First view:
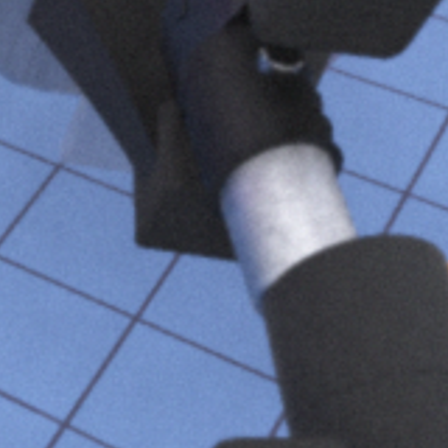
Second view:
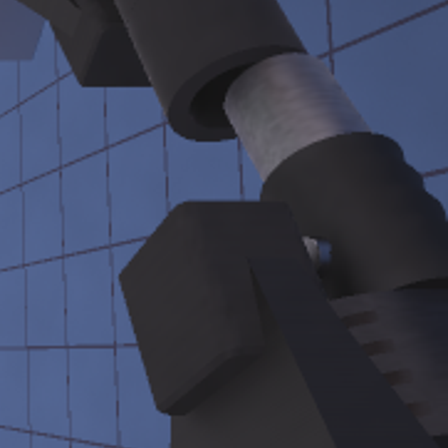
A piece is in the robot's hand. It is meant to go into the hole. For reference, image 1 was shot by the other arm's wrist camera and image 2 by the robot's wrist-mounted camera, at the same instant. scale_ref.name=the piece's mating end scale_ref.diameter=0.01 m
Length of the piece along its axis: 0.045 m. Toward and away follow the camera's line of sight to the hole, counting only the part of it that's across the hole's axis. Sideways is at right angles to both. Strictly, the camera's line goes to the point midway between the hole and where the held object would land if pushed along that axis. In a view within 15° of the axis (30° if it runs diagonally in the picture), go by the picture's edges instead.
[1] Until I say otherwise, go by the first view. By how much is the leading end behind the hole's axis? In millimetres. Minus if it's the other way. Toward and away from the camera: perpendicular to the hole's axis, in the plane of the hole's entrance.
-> 0.2

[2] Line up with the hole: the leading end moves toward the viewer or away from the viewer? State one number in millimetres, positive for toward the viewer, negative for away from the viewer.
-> 0.2

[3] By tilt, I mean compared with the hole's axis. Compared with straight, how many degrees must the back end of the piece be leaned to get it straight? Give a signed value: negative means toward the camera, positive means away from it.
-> +6°

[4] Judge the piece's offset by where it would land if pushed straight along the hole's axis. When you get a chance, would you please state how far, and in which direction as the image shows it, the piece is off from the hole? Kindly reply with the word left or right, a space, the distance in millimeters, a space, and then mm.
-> left 3.1 mm

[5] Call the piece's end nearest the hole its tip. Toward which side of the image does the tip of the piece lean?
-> Right

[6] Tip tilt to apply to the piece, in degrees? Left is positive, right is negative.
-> +3°

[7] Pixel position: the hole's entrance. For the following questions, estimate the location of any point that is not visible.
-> [351, 291]

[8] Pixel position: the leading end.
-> [310, 293]

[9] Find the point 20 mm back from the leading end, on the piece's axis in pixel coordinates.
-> [260, 141]

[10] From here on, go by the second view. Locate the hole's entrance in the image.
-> [239, 96]

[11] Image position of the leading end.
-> [273, 89]

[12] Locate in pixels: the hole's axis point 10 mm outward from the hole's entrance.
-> [274, 163]

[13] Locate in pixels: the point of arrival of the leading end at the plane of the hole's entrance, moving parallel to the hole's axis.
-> [269, 80]

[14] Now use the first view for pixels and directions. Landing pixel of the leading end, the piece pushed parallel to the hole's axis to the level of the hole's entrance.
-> [313, 303]
